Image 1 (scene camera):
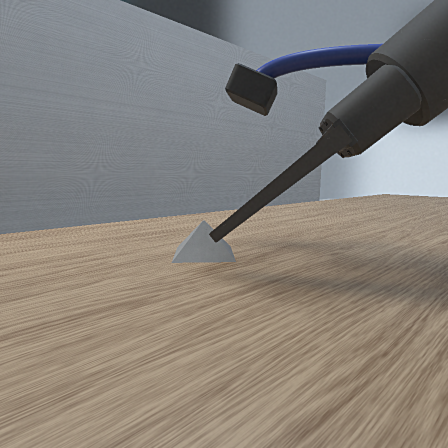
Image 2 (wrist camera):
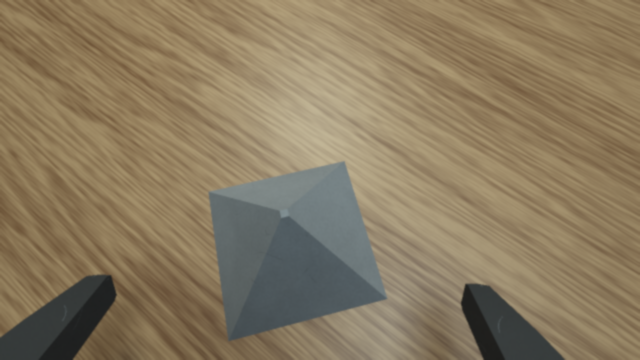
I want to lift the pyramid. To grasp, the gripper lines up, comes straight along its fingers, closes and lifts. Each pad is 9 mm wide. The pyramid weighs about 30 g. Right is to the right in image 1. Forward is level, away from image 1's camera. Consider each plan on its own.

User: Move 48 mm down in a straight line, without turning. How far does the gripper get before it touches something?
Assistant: About 24 mm

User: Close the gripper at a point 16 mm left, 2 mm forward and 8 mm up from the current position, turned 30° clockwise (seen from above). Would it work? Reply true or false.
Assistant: false

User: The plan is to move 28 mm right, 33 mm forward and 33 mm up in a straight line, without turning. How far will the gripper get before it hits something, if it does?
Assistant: All the way

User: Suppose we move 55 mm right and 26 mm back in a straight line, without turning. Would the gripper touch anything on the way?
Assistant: No
